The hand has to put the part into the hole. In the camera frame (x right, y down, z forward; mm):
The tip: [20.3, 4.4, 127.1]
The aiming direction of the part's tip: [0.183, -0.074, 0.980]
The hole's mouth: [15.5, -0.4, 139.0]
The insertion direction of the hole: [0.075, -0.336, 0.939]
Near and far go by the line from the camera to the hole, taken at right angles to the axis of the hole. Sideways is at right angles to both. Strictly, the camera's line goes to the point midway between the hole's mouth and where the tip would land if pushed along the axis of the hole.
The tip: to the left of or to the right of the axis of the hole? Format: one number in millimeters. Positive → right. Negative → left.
5.5
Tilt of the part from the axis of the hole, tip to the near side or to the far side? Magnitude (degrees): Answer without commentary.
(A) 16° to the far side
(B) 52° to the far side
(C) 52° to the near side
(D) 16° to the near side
A
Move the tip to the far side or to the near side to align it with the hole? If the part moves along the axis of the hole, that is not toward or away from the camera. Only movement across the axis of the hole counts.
near side
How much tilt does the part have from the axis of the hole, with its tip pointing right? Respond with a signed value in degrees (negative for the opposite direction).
4
